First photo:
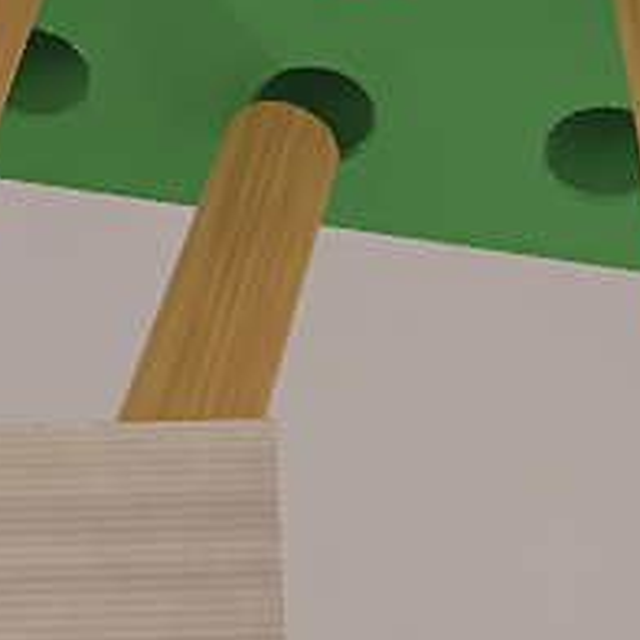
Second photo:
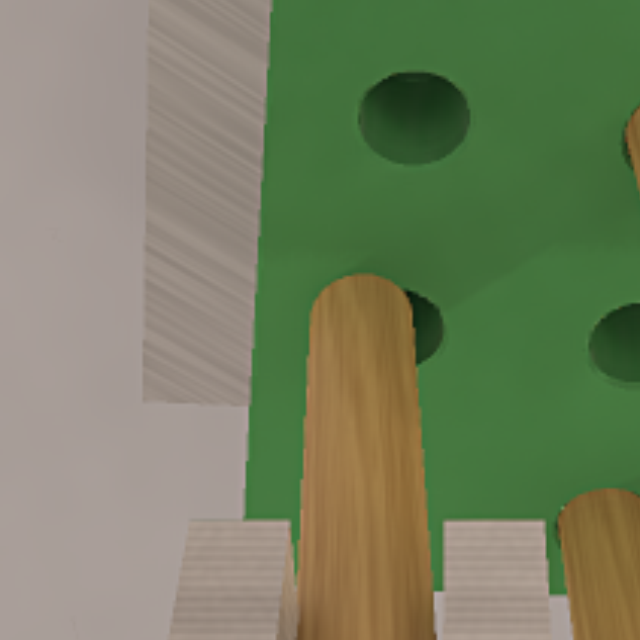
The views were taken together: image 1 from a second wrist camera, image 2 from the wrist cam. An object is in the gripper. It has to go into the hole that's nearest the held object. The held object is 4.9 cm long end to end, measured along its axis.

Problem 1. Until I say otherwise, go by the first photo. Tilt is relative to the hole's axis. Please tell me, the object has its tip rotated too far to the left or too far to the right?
Too far to the right.
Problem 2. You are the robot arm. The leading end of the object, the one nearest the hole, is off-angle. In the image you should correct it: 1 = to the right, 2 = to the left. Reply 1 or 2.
2
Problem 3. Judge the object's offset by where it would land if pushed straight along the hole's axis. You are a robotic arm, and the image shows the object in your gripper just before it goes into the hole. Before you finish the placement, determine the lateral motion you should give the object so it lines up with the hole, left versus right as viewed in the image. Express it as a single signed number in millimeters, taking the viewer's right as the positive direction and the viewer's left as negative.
+2 mm
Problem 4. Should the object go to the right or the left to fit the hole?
It should go to the right.
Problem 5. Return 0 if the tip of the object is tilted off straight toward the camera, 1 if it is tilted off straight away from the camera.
1
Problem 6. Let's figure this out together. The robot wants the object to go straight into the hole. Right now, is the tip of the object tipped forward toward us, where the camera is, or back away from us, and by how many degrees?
Back away from us, 1.5 degrees.
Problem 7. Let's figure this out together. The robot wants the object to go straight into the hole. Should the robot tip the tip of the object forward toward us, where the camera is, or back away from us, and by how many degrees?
Forward toward us, 1.5 degrees.
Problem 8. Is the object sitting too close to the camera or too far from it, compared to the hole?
Too far
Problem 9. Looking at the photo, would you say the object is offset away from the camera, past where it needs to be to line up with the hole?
Yes
